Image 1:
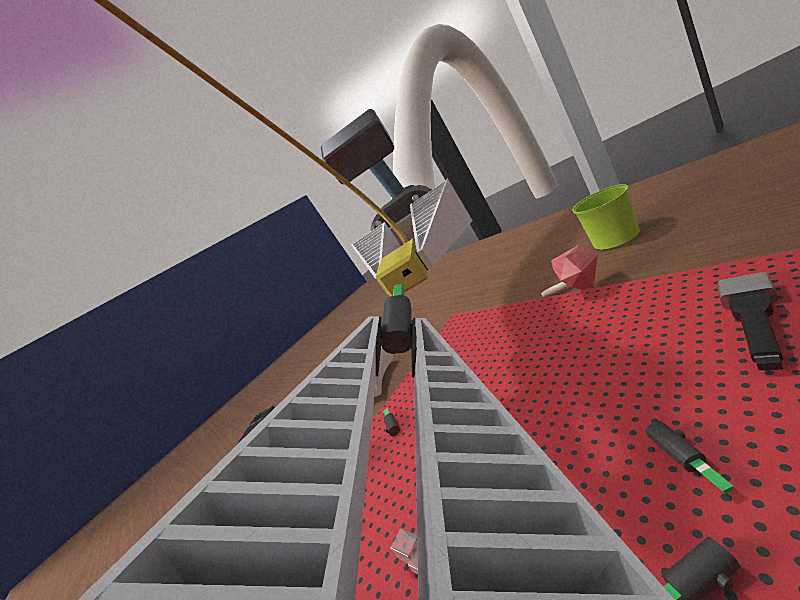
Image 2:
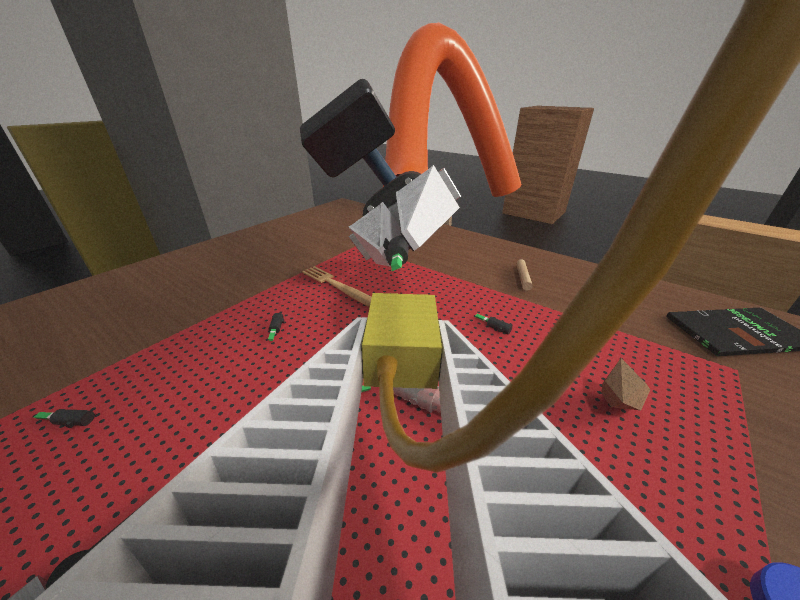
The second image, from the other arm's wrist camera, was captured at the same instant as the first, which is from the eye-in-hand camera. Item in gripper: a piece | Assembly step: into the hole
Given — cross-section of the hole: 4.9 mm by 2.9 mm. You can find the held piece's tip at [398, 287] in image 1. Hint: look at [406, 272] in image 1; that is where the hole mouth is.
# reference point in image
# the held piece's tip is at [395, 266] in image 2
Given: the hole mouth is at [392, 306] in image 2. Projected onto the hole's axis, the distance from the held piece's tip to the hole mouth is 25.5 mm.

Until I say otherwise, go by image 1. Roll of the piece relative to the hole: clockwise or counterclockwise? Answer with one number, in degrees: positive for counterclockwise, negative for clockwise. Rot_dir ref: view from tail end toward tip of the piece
-26.0
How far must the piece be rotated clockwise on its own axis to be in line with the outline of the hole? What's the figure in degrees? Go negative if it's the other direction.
-26.0
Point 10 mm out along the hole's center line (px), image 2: [393, 292]
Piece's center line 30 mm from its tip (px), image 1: [396, 330]
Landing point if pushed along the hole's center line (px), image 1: [402, 266]
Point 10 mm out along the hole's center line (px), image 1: [405, 280]
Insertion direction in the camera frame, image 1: [0.06, -0.42, 0.91]
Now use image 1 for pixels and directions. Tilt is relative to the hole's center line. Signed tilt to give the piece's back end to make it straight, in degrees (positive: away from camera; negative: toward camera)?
-5.0°
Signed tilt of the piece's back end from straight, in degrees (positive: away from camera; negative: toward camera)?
+5.0°
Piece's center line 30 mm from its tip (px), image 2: [398, 248]
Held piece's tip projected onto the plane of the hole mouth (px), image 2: [392, 297]
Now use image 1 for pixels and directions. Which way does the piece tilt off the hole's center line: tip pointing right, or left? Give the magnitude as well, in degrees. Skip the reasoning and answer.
Left, 3.6°
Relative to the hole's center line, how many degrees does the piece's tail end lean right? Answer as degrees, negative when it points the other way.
3.6
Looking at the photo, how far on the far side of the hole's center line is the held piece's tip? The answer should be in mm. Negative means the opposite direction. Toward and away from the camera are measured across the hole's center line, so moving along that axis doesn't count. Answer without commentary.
-2.6
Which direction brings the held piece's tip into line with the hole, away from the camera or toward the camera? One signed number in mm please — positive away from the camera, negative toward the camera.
2.6
